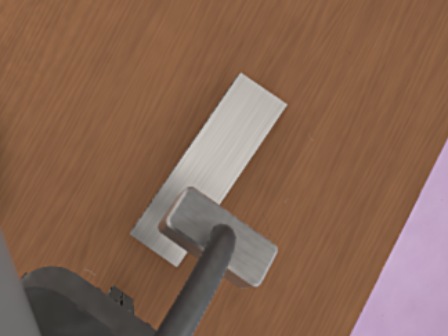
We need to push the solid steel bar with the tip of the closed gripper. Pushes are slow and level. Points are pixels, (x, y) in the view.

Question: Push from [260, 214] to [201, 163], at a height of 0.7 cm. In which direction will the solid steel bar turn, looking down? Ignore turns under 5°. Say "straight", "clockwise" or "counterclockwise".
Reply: straight
